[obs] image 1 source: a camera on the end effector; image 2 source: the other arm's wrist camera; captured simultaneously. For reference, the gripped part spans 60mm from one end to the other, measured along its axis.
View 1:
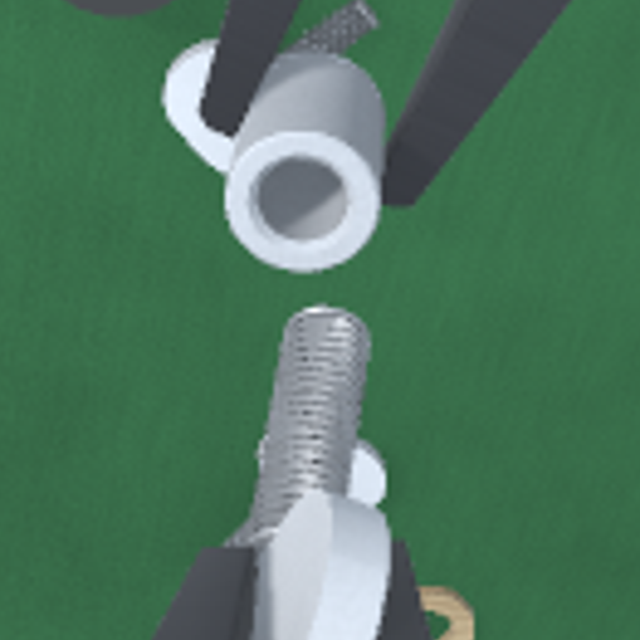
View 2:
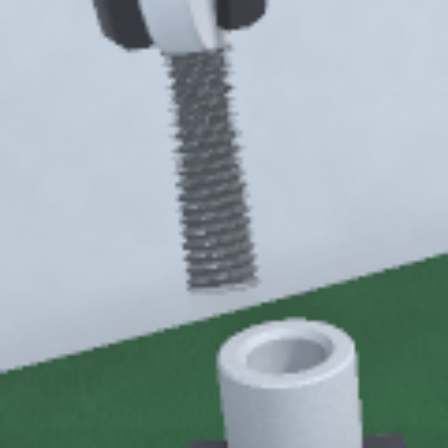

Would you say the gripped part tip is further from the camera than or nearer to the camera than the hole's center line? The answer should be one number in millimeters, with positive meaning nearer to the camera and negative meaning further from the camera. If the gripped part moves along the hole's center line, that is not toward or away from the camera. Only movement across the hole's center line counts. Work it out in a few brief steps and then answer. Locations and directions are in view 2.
View 2: tip at (223, 287), hole at (285, 350)
View 1: tip at (327, 334), hole at (302, 204)
Let g be the gap along the axis, d the offset away from view 2's camera, and s the offset to the right in view 2
s ≈ -7.0 mm
In view 2 it looks 9.0 mm out along the axis: 0.88 g + 0.47 d + 0.01 s = 9.0
In view 1 it looks 14.2 mm out along the axis: 0.44 g + 0.89 d - 0.13 s = 14.2
Solving: g = 3.2 mm, d = 13.4 mm
Answer: -13.4
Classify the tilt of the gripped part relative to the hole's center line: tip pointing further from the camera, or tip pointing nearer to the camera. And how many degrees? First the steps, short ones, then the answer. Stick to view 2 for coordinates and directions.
If it were straight, the gripped part would be seen about 64° from end-on
It's seen about 82° from end-on
Its back end leans 82 - 64 = 18° further from the camera, so its tip points nearer to the camera
Answer: Nearer, 18°
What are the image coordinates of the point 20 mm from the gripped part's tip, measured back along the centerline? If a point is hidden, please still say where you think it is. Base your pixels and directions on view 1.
(305, 470)
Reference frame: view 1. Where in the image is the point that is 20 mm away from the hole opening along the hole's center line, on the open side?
(290, 288)
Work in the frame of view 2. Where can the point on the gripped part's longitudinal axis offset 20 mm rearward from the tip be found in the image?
(205, 136)
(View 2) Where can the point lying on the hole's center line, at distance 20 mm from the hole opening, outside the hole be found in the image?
(270, 202)
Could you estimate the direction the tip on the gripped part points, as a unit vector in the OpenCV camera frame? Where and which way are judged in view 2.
[0.11, 0.99, 0.05]
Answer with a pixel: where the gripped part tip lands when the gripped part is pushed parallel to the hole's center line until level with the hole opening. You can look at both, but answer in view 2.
(226, 309)
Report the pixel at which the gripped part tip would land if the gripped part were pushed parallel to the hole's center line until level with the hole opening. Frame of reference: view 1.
(329, 320)
